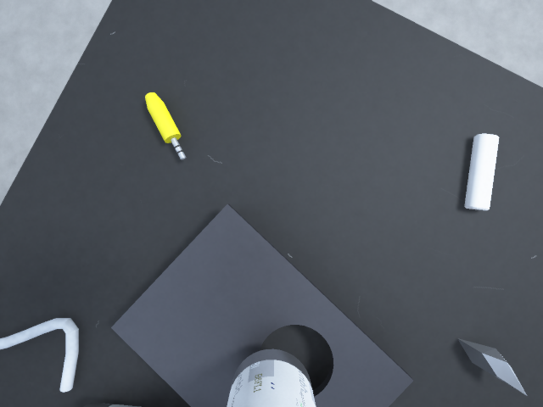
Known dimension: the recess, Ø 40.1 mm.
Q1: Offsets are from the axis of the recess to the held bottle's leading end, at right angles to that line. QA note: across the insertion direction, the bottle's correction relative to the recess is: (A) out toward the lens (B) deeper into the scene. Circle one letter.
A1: A

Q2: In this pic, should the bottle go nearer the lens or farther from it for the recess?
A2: Nearer

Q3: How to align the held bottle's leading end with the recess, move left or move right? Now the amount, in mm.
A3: Right, 12.5 mm

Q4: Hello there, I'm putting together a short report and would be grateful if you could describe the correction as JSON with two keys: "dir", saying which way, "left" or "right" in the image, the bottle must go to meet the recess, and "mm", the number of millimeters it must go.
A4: {"dir": "right", "mm": 12.5}

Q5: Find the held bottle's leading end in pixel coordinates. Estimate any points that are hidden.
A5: (271, 385)

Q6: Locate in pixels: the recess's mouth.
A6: (295, 362)

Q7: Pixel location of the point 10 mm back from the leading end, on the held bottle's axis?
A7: (271, 400)

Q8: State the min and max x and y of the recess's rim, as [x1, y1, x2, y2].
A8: [257, 324, 333, 400]

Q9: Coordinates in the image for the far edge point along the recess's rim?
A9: (296, 401)

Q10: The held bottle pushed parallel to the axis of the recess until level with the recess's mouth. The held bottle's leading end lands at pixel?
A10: (272, 373)

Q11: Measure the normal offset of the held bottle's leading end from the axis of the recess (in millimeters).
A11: 13.6 mm
